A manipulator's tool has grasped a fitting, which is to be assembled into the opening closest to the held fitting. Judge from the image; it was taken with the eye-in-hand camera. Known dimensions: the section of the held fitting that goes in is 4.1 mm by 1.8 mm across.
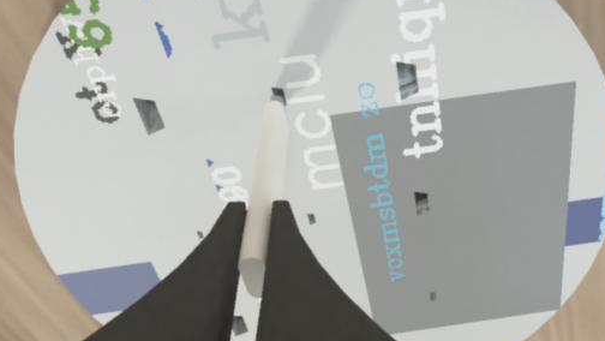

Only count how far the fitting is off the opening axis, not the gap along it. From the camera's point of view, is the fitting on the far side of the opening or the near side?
The far side
